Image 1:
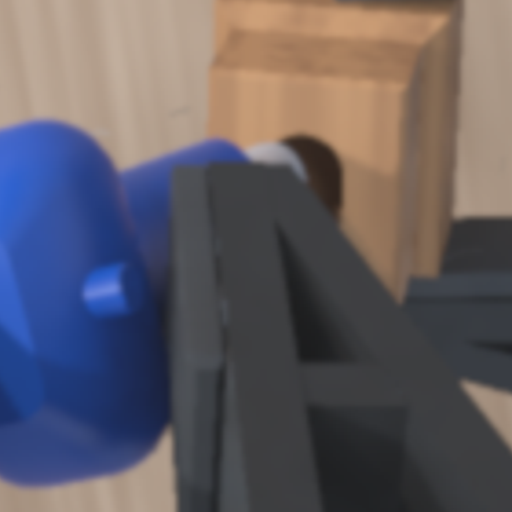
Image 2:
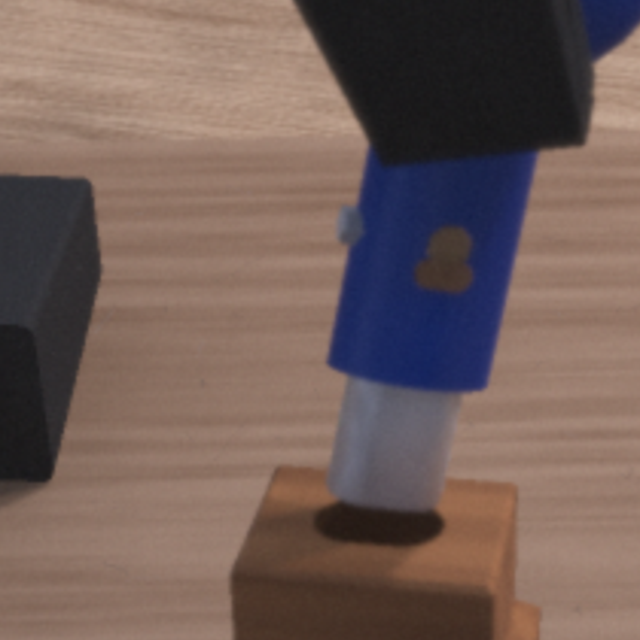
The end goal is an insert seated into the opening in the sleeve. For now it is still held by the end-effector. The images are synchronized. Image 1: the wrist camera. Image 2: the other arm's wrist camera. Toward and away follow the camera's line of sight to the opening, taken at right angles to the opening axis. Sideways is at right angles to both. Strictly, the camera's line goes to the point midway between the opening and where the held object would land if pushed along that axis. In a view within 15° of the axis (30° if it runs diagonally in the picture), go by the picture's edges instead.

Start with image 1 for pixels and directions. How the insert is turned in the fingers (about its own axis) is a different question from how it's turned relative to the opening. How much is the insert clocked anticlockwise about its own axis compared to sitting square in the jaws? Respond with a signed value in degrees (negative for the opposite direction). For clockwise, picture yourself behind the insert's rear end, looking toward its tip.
17.9
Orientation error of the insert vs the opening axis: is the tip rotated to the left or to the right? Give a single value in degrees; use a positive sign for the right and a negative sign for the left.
15.2
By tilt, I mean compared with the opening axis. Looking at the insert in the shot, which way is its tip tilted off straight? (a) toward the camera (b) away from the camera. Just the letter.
b
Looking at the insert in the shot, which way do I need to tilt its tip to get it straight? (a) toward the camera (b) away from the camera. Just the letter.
a
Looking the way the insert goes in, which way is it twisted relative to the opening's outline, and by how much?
Counterclockwise, 21.3°
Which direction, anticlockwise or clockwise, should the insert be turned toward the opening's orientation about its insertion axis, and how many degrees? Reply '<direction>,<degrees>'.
clockwise,21.3
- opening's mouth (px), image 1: (302, 193)
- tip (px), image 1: (279, 196)
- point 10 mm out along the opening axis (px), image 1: (276, 253)
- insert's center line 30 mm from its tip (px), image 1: (63, 293)
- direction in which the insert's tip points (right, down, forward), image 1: [0.46, -0.05, 0.89]
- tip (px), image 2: (382, 496)
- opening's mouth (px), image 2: (378, 522)
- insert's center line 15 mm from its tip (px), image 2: (432, 254)
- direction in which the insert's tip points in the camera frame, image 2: [-0.19, 0.94, 0.29]
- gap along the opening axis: 1 mm
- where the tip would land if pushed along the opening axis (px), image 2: (382, 511)
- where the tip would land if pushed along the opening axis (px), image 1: (281, 190)
